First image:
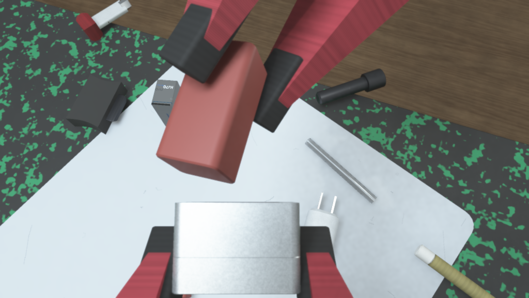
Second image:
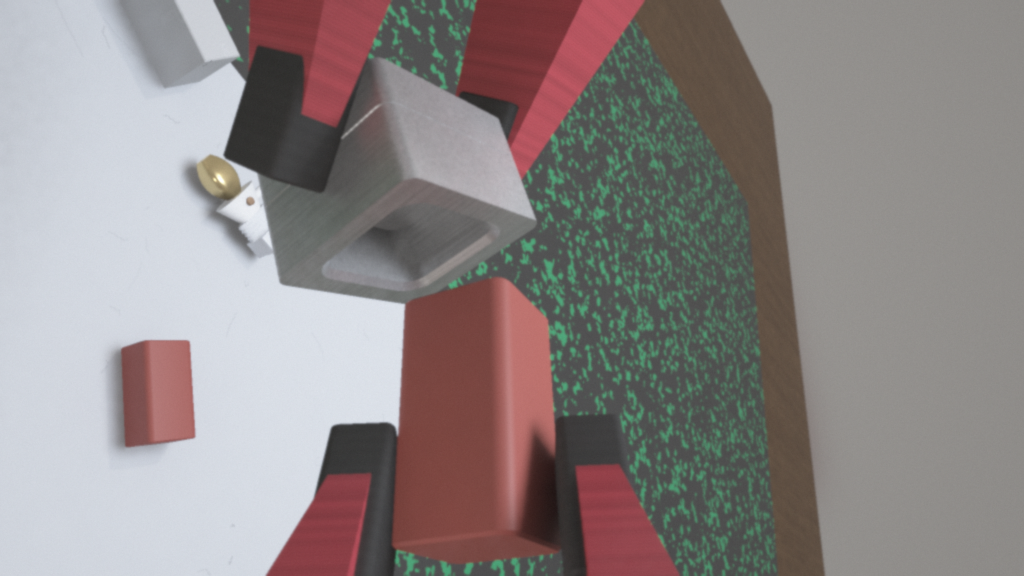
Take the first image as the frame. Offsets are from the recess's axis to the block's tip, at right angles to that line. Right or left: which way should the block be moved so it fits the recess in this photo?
right
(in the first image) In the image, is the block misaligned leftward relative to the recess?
Yes
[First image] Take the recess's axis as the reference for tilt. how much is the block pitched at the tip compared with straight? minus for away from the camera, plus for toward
+6°
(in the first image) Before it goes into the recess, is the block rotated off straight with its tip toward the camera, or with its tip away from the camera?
It's rotated with its tip toward the camera.
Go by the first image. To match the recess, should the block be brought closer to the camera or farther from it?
Closer
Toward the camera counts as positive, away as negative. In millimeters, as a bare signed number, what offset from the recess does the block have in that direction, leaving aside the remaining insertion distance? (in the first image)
-2
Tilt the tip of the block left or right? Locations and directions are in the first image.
Right
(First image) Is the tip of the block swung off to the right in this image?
No.
